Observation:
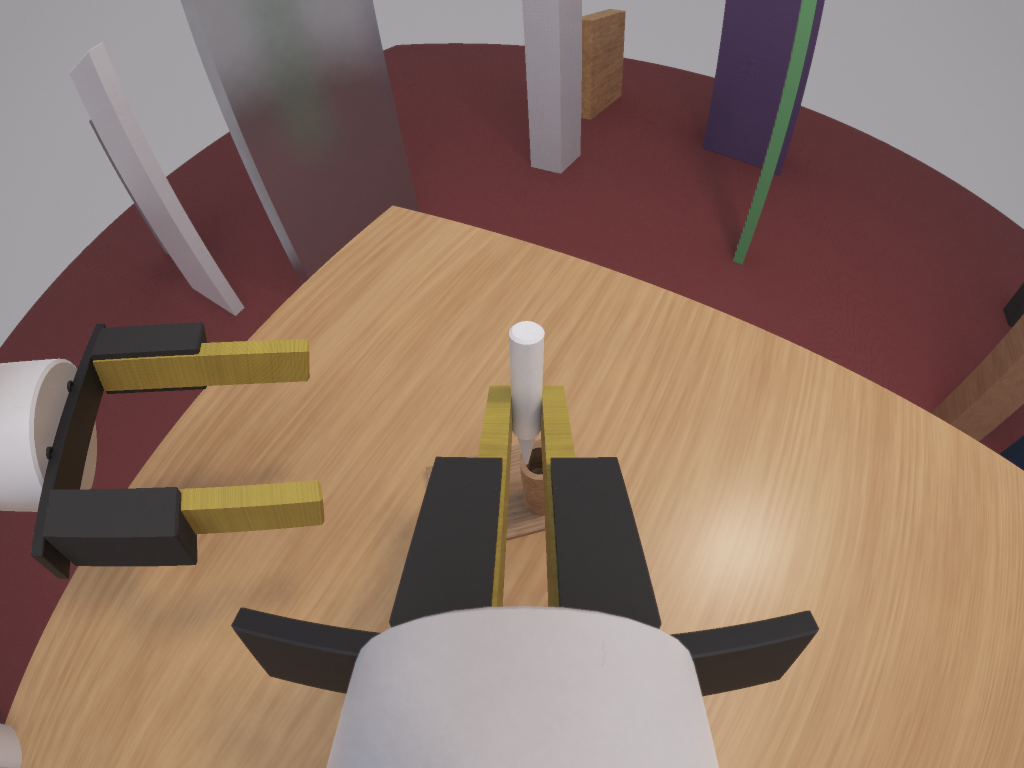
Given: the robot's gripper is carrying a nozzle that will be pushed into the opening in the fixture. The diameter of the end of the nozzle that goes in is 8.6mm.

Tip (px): (526, 462)
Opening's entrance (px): (540, 460)
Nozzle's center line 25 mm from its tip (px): (526, 428)
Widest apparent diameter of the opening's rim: 30 px
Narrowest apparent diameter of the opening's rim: 27 px
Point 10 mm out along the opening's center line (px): (539, 451)
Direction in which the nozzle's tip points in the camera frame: [0.02, 0.68, 0.73]
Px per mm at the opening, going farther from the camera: 2.0
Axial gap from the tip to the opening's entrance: 7 mm
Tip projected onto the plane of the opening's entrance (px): (526, 468)

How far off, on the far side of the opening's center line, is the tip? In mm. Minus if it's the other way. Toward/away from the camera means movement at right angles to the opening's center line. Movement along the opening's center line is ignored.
-4

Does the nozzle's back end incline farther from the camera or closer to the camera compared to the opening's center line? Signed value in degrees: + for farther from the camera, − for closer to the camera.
9

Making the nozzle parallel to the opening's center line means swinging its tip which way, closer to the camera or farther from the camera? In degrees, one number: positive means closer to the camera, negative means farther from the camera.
-9

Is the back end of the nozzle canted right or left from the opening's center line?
Right

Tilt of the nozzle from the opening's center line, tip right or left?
Left
